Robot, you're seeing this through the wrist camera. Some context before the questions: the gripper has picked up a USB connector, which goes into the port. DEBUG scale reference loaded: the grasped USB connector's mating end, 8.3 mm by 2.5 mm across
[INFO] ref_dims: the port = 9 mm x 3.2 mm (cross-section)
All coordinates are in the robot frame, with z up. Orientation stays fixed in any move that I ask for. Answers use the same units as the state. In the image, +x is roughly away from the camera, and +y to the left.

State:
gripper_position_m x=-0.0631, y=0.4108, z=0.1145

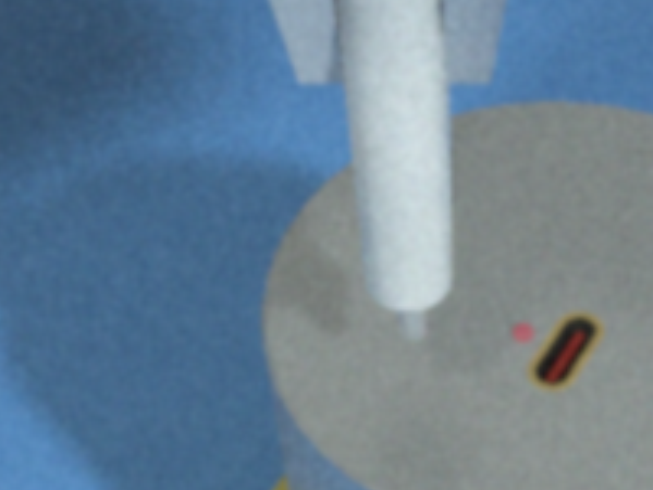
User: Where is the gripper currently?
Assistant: x=-0.0631, y=0.4108, z=0.1145
